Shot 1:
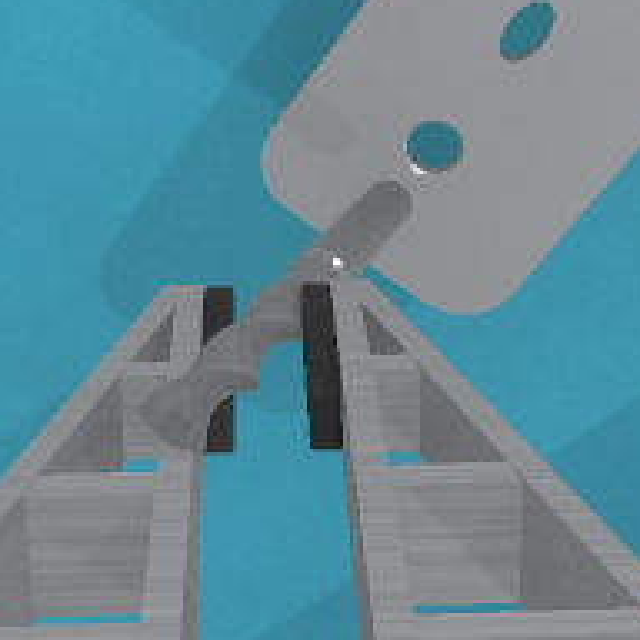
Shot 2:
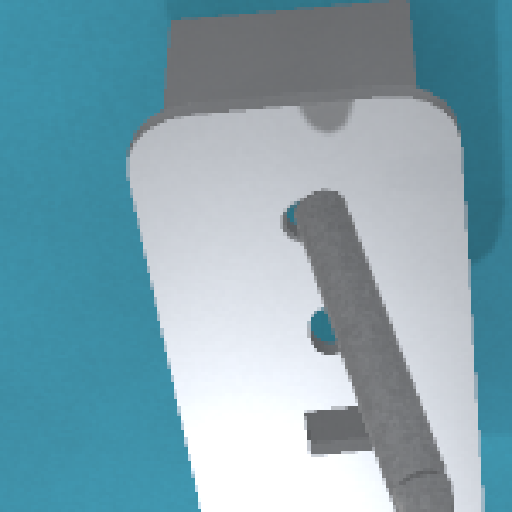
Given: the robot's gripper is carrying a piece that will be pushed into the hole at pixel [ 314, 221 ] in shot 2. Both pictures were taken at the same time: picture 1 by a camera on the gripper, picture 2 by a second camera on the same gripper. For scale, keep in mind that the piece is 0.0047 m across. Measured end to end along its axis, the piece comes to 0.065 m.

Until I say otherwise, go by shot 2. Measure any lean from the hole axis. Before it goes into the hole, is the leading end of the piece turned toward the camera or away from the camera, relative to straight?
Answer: toward

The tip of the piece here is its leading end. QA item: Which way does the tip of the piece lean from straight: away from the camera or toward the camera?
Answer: The tip leans 4° toward the camera.

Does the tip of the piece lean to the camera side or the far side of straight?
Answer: It leans to the camera side, by 4°.

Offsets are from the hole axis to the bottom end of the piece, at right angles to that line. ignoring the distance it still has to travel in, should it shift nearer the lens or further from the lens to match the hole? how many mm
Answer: further from the lens, 5.8 mm

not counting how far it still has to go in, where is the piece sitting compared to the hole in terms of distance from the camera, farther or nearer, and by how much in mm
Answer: nearer, 5.8 mm

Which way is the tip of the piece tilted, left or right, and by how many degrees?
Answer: Left, 14 degrees
